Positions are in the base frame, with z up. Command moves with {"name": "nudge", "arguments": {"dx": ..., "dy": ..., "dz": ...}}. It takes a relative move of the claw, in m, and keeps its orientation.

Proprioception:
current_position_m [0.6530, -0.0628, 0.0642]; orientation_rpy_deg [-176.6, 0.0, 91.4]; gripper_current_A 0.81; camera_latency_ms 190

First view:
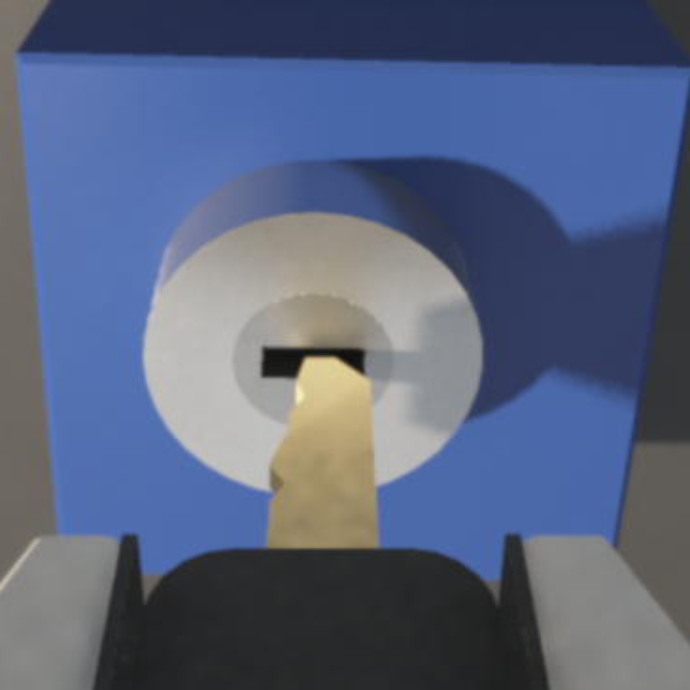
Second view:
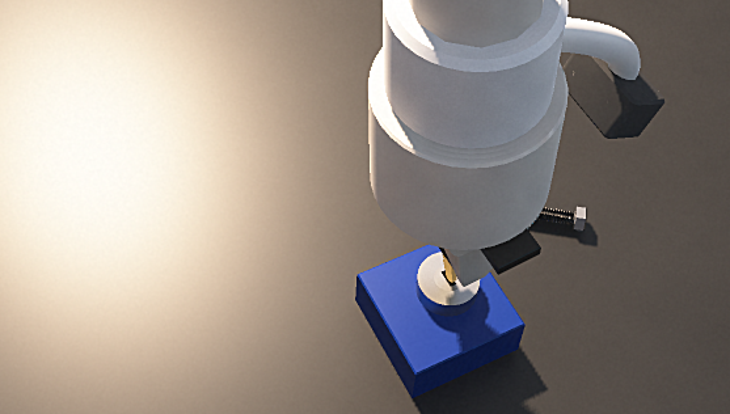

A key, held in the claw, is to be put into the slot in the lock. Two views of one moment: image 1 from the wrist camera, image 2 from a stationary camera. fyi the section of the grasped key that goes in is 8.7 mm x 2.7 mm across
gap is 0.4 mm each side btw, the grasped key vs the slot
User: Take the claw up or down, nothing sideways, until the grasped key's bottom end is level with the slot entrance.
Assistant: {"name": "nudge", "arguments": {"dx": 0.0000, "dy": 0.0000, "dz": -0.0014}}
